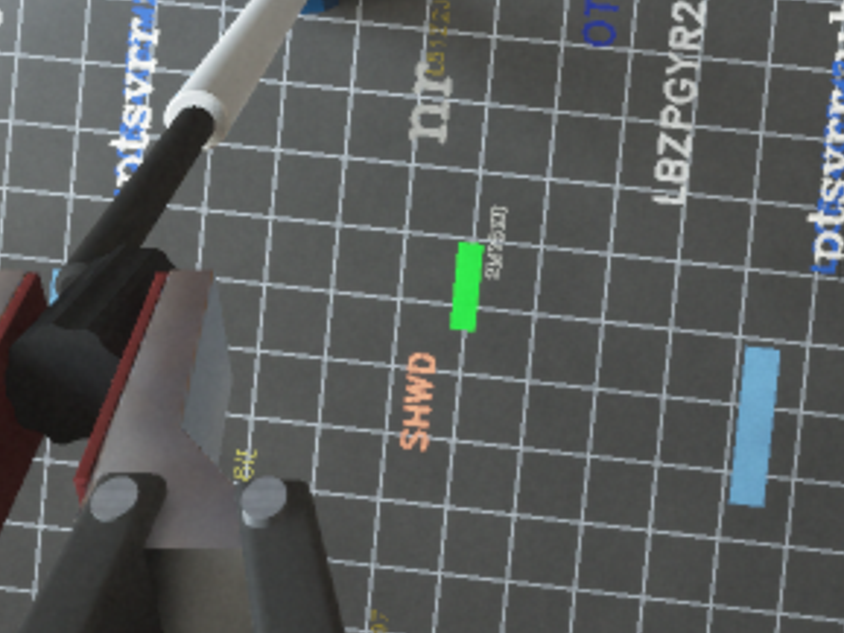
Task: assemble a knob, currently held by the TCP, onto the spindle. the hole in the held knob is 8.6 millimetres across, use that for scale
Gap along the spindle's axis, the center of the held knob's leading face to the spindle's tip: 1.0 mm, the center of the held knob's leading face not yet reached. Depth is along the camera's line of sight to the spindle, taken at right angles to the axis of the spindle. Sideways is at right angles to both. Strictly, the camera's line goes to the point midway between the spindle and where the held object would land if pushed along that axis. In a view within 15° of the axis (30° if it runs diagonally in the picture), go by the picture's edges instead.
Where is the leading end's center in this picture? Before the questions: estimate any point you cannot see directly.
(138, 294)
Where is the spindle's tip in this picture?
(78, 292)
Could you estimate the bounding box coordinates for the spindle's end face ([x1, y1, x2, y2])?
[59, 274, 98, 309]
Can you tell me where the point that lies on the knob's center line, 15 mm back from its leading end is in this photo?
(92, 350)
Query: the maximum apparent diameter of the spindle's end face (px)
40
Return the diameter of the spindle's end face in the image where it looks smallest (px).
34
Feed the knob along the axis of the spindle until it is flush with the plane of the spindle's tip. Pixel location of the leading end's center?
(140, 290)
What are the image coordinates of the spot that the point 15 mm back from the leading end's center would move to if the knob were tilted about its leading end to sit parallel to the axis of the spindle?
(99, 360)
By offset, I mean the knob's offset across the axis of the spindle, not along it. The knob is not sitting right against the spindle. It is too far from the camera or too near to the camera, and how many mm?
Too near to the camera, by 5.3 mm.
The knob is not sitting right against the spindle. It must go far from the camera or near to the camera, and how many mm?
Far from the camera, by 5.3 mm.
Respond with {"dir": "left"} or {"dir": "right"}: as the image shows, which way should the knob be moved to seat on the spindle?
{"dir": "left"}
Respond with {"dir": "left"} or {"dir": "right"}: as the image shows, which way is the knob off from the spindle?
{"dir": "right"}
